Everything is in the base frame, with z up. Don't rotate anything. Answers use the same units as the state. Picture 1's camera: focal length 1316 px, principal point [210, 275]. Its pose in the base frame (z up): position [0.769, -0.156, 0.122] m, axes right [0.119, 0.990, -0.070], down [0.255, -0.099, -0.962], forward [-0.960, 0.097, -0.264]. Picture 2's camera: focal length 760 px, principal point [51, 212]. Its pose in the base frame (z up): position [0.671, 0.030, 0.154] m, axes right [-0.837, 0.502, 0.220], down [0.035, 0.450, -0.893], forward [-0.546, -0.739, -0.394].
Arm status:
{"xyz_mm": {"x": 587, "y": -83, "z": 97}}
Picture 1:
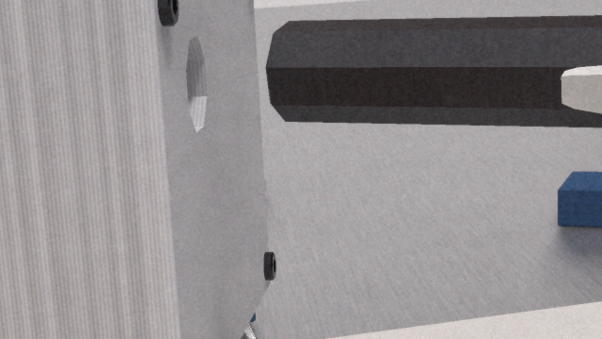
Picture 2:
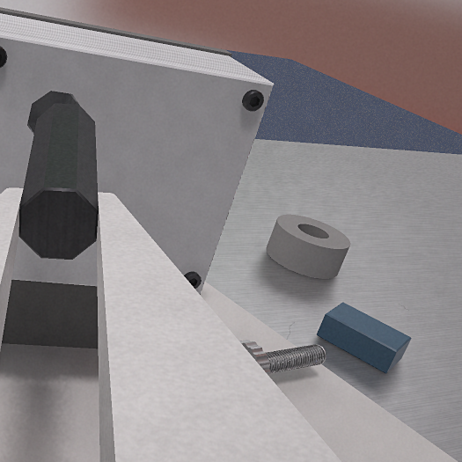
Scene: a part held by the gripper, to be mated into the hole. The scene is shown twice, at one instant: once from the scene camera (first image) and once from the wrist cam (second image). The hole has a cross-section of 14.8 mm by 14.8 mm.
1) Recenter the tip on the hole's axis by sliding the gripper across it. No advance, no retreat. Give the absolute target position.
{"x": 586, "y": -83, "z": 96}
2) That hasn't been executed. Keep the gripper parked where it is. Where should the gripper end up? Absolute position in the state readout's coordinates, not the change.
{"x": 587, "y": -83, "z": 97}
